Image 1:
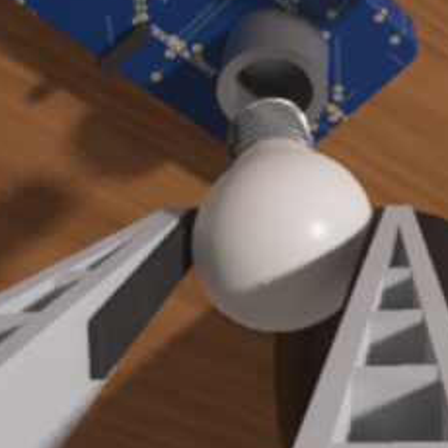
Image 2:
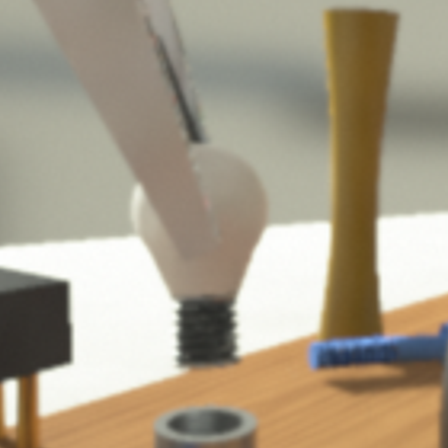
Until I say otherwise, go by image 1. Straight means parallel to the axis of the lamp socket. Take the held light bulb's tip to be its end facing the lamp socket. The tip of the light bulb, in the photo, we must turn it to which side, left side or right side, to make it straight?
right
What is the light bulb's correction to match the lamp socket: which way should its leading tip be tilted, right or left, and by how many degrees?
Right, 8 degrees
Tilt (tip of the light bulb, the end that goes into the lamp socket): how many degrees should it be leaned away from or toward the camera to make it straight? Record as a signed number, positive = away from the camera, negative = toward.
-5°
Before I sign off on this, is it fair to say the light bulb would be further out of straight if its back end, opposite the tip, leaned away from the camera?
No
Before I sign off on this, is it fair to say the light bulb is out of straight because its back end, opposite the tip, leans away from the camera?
No
